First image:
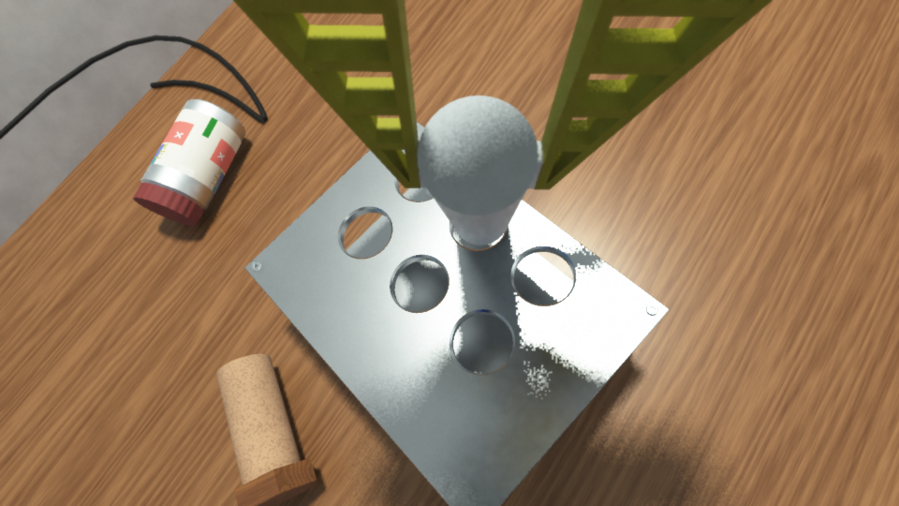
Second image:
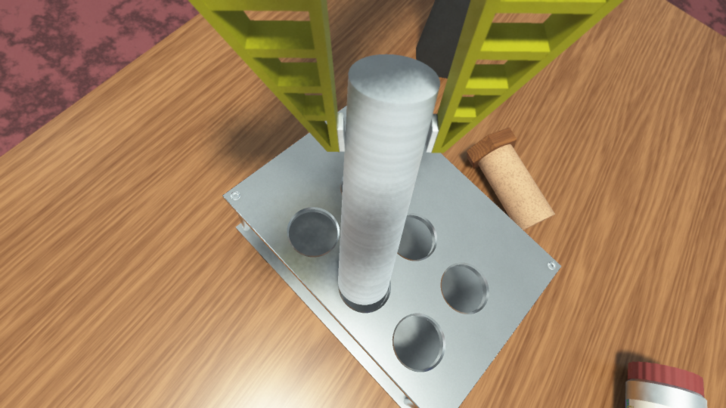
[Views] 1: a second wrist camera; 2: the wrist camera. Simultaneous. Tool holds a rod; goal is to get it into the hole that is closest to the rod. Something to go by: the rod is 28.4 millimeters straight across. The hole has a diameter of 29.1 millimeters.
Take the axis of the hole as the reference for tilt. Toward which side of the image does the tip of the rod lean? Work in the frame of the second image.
Right

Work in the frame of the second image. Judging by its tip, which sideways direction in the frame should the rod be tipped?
Left

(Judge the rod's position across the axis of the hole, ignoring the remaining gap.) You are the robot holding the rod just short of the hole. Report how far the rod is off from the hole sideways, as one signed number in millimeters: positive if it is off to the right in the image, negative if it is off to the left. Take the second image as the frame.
-2.4 mm

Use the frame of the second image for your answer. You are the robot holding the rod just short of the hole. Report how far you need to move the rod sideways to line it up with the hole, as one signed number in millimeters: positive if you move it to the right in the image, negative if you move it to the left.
+2.4 mm

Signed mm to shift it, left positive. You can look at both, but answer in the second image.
-2.4 mm

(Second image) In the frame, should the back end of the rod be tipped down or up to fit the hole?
down

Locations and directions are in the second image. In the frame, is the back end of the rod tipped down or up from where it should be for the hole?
up
